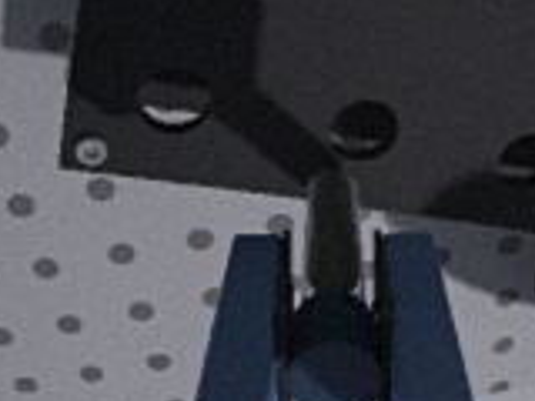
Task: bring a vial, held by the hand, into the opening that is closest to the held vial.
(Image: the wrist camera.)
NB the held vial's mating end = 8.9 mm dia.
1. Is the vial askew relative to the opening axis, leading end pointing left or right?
right

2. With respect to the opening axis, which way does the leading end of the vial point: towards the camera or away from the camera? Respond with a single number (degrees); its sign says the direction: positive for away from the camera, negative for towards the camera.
16.0

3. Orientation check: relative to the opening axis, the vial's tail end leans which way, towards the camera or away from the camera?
towards

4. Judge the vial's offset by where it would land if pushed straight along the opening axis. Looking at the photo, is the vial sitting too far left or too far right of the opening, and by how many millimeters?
Too far left, 8.4 mm

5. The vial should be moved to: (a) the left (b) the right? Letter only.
b

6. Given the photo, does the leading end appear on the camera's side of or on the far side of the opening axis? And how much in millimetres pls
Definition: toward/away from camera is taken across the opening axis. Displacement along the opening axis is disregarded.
7.3 mm to the far side

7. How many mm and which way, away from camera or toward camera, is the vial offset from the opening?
7.3 mm away from the camera.

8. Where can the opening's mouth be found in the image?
(364, 131)

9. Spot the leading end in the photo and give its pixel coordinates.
(332, 189)

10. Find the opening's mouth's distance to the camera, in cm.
14.7 cm

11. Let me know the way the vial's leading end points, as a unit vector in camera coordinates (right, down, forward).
[-0.03, -0.47, 0.88]

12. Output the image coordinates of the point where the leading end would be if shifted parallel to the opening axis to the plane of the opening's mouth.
(329, 177)

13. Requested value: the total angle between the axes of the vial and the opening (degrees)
16.7

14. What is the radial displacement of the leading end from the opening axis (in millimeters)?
11.1
